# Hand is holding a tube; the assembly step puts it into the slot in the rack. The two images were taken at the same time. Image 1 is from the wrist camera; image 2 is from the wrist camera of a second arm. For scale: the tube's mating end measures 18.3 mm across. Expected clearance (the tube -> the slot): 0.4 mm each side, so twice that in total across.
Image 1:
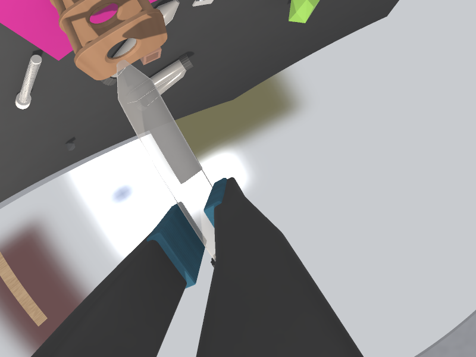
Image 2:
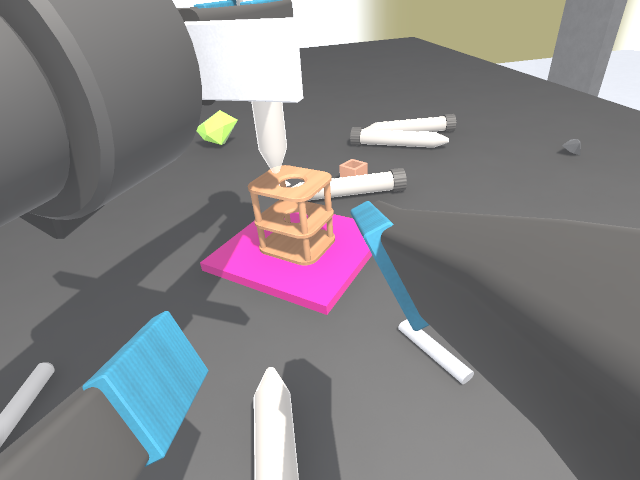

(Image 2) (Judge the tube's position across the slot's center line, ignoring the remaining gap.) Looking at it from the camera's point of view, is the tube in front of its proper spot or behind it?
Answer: front

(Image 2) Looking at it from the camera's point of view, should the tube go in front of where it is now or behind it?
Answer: behind
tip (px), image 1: x=121, y=62
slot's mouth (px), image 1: x=123, y=50
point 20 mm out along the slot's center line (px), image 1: x=138, y=78
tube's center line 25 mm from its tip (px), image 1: x=143, y=105
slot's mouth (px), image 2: x=291, y=180
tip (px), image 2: x=275, y=172
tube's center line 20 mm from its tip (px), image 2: x=272, y=142
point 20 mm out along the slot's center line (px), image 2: x=288, y=154
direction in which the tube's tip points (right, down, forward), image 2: [0.06, 0.83, 0.55]
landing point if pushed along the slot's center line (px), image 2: x=278, y=192
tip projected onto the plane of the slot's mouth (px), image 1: x=109, y=39

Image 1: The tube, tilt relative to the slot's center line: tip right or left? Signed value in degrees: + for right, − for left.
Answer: 1
